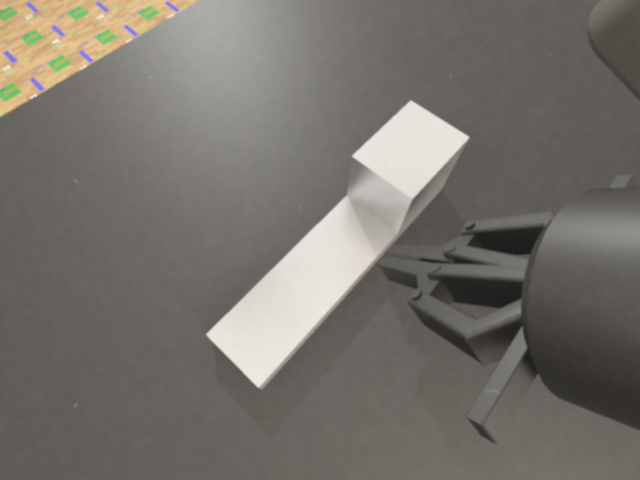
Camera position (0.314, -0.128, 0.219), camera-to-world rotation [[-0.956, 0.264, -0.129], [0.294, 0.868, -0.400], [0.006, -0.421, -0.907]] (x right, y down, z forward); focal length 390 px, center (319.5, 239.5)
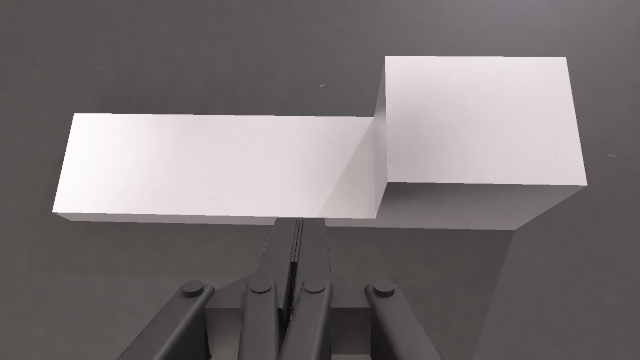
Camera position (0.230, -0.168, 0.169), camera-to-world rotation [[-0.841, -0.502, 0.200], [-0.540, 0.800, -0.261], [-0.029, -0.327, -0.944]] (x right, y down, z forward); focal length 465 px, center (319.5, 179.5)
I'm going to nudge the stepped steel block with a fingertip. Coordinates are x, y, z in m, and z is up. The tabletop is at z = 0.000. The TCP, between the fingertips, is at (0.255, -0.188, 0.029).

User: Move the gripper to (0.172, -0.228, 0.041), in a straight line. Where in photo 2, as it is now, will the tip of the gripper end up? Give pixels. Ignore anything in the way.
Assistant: (633, 263)

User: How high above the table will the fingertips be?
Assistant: 0.041 m

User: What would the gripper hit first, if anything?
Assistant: Nothing
